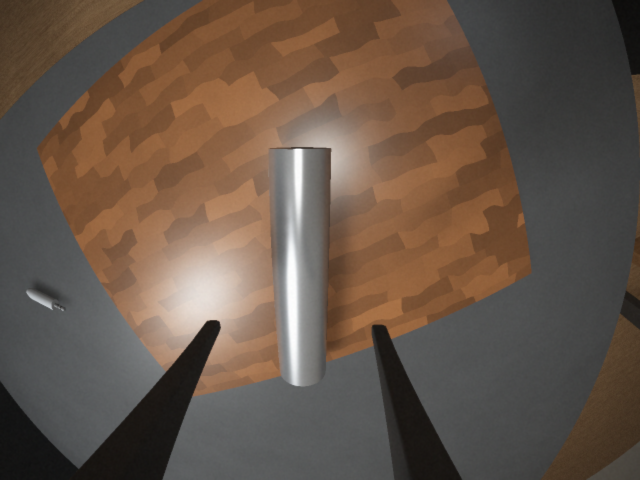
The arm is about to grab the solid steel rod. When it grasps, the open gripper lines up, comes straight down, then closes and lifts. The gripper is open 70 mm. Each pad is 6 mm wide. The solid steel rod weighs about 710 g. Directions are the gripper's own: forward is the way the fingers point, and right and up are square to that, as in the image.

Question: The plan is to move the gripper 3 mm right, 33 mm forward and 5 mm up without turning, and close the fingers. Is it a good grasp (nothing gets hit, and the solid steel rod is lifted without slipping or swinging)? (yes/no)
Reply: yes

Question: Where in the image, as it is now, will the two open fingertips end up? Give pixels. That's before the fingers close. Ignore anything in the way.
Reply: [241, 284] and [369, 286]

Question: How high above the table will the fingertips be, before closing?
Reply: 14 mm
